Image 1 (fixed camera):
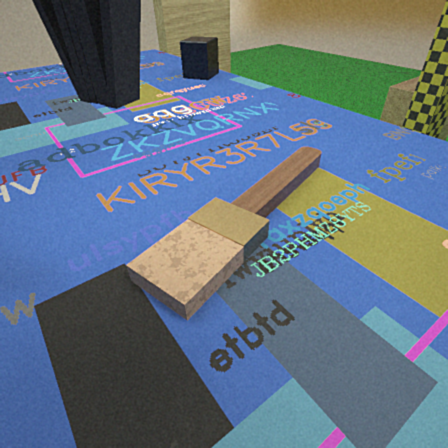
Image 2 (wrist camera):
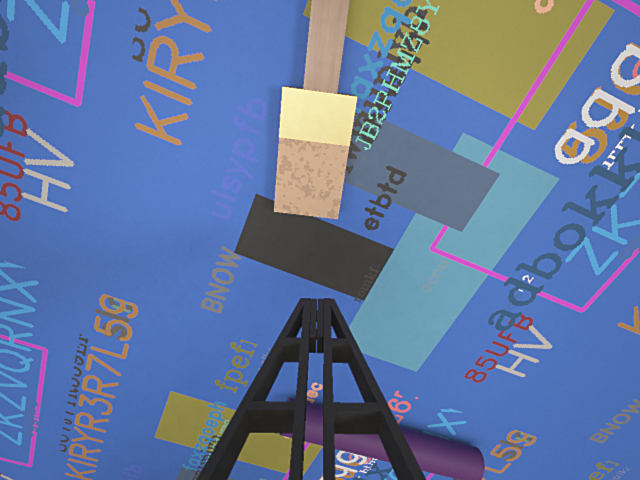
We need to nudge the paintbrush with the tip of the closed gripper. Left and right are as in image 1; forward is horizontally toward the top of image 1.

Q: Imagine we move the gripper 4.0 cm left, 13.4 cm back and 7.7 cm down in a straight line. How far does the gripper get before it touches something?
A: All the way
